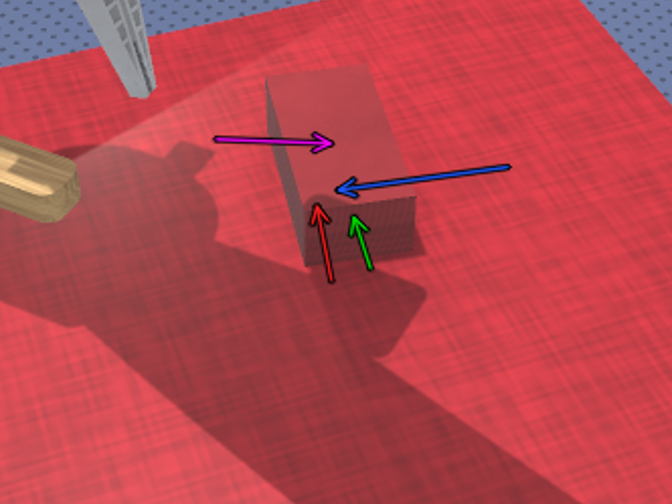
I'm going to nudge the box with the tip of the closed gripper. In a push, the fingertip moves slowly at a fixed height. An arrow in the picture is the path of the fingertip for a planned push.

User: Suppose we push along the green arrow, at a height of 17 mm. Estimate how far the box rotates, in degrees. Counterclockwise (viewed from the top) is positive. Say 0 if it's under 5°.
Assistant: 0
